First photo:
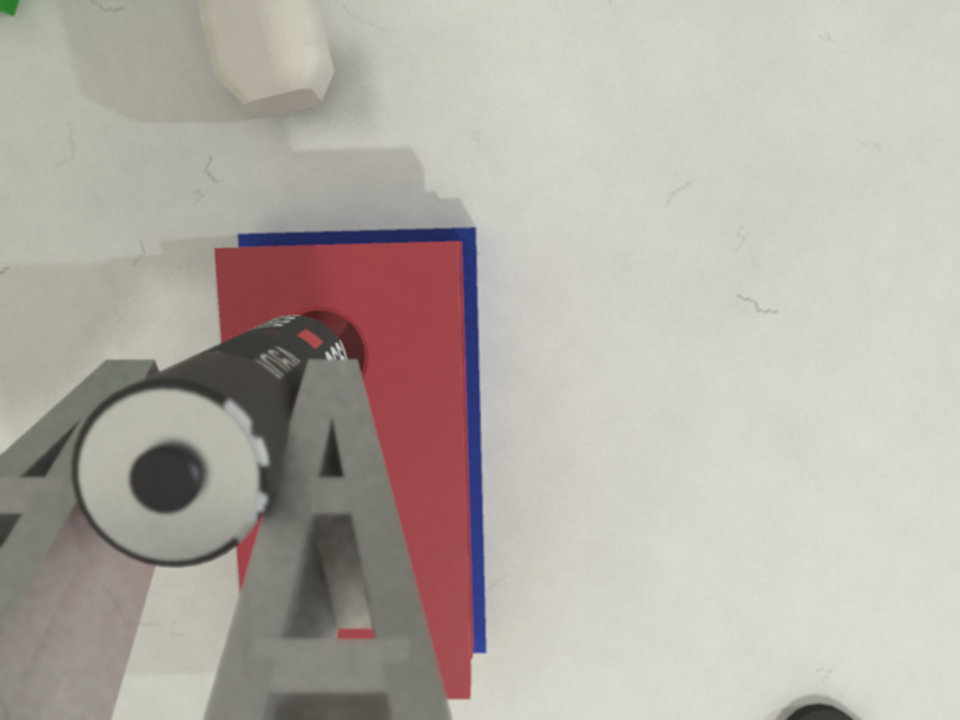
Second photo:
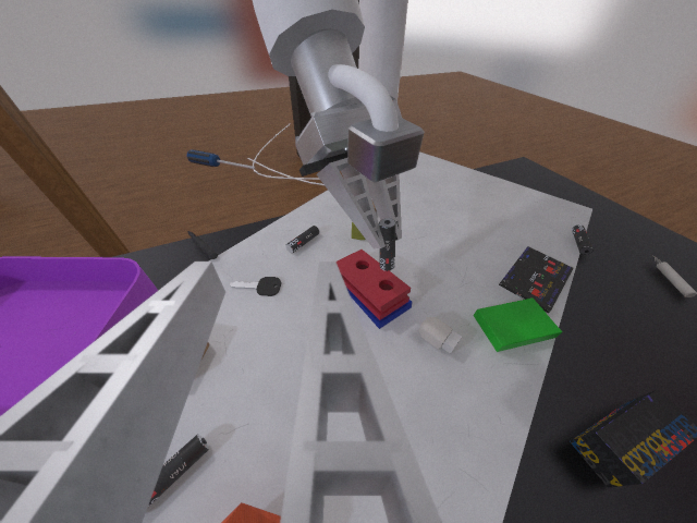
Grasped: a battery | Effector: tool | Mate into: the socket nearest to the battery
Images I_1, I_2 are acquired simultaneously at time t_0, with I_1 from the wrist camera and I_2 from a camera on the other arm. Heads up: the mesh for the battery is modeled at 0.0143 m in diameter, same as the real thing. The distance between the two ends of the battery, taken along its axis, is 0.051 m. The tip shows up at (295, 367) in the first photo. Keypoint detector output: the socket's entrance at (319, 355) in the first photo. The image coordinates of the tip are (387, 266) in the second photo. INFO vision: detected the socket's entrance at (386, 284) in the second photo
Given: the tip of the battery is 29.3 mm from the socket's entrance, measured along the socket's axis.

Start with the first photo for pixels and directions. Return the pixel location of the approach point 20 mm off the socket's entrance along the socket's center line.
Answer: (290, 374)

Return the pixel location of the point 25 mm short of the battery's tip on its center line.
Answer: (251, 406)

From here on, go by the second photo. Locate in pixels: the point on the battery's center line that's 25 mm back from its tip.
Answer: (387, 245)

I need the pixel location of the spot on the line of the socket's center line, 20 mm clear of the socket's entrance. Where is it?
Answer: (387, 270)

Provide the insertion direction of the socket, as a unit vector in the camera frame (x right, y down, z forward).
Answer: [0.04, 0.76, 0.65]

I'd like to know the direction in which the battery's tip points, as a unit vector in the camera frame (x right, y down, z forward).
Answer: [0.09, 0.73, 0.67]

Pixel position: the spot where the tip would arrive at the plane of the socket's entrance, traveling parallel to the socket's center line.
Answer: (385, 287)

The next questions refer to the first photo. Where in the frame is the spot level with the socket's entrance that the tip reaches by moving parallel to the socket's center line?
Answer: (337, 340)

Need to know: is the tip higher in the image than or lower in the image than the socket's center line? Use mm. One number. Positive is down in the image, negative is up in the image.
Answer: -2.4

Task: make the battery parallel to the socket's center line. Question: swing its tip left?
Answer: no

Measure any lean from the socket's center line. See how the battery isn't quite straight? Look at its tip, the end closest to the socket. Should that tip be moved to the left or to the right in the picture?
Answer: Right

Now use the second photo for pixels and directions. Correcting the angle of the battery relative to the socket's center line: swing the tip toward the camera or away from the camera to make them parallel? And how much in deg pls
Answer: toward, 2°
